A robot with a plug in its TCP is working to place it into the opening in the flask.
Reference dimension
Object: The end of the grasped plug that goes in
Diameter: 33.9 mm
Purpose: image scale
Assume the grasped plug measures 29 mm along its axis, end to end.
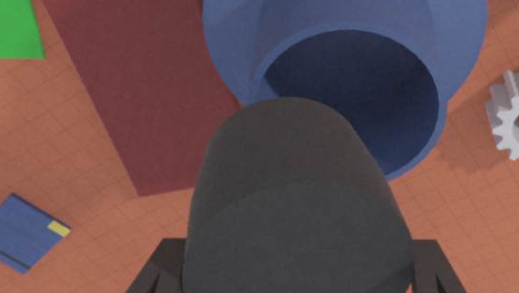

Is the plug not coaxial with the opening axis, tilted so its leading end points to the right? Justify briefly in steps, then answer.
Leading end at [283, 164]
20 mm back along its center line: [295, 237]
If it were straight, that would be at [278, 240]
The difference has a component of 17.2 px to the right
At about 6.18 px/mm, that's 17.2 / 6.18 = 2.8 mm
Its rear end leans asin(2.8 / 20) = 8° that way, so its leading end points to the left
Final answer: no

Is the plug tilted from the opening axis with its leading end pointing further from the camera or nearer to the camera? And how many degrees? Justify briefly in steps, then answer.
Leading end at [283, 164]
20 mm back along its center line: [295, 237]
If it were straight, that would be at [278, 240]
The difference has a component of 2.7 px nearer to the camera
At about 4.5 px/mm, that's 2.7 / 4.5 = 0.6 mm
Its rear end leans asin(0.6 / 20) = 2° that way, so its leading end points further from the camera
Final answer: 2° further

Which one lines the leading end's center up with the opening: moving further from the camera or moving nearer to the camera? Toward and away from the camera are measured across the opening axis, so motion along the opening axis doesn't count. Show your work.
Leading end at [283, 164], opening at [347, 112]
Gap along the axis ≈ 11.6 mm
Pushed straight in, it lands at [286, 127]
Its miss has a component of 17.2 px further from the camera
Scale that way ≈ 4.33 px/mm
Offset = 17.2 / 4.33 = 4.0 mm
Final answer: nearer

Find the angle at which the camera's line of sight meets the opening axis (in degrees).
34

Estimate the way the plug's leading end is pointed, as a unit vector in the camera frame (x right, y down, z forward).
[-0.14, -0.62, 0.77]
